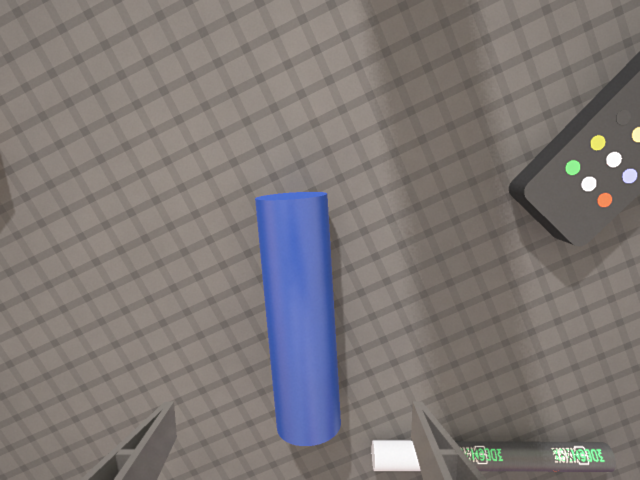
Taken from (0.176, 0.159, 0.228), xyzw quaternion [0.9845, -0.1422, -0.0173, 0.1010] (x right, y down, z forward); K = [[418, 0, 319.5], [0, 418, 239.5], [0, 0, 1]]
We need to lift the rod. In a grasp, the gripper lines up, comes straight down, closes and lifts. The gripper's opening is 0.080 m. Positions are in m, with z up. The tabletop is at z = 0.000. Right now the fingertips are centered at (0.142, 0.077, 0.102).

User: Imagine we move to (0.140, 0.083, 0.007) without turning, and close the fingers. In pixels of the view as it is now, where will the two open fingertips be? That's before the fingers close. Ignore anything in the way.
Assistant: (227, 305) and (370, 305)

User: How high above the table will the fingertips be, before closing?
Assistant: 0.007 m

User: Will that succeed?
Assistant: Yes.
